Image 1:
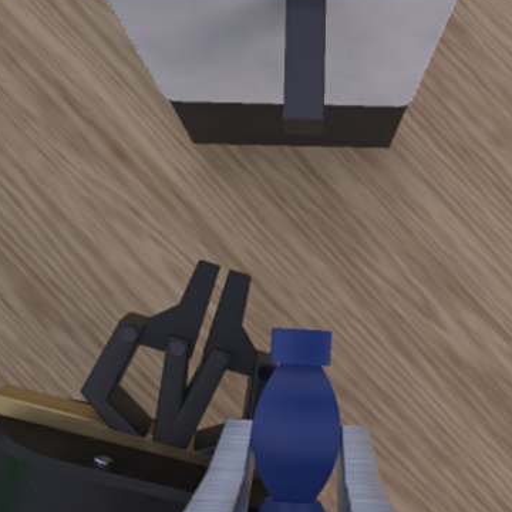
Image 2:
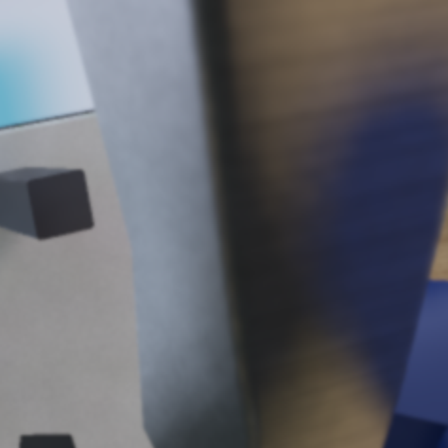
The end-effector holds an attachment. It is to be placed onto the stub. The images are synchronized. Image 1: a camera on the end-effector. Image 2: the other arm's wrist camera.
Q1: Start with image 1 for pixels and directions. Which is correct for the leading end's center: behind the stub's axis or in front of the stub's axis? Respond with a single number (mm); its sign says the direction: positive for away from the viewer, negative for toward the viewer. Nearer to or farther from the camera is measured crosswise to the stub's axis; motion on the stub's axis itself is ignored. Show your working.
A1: Image 1: leading end at (302, 330), stub at (303, 126)
Image 2: leading end at (221, 308), stub at (61, 204)
Let g be the gap along the axis, d the offset away from image 1's camera, and s the offset to the right in image 1
s ≈ 0.9 mm
In image 1 it looks 54.8 mm out along the axis: 0.93 g + 0.37 d = 54.8
In image 2 it looks 8.7 mm across the axis (down is positive): 0.93 d - 0.36 s = 8.7
Solving: g = 55.1 mm, d = 9.7 mm
Answer: 9.7
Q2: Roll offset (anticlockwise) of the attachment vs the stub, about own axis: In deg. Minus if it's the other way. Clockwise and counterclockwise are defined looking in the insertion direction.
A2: 2
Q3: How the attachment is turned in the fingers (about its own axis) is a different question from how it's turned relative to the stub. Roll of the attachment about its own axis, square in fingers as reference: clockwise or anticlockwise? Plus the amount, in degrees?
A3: Anticlockwise, 2°
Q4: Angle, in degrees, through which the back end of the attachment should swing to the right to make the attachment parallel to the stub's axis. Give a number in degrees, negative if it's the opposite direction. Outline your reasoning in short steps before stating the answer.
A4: Leading end at (302, 330)
30 mm back along its center line: (296, 436)
If it were straight, that would be at (300, 436)
The difference has a component of 3.9 px to the left
At about 3.55 px/mm, that's 3.9 / 3.55 = 1.1 mm
Its back end leans asin(1.1 / 30) = 2° that way, so its leading end points to the right
Answer: 2
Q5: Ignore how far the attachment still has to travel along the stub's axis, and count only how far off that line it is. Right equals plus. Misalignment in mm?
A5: 0.9 mm
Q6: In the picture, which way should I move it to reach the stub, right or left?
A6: left
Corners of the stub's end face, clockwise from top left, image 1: (283, 118), (324, 119), (322, 134), (284, 133)
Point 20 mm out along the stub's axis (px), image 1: (302, 199)
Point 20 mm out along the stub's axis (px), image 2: (99, 211)
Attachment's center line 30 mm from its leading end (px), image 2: (374, 365)
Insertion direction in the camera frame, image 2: [-0.32, -0.06, 0.95]
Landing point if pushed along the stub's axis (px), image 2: (75, 257)
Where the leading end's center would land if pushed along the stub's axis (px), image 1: (306, 140)
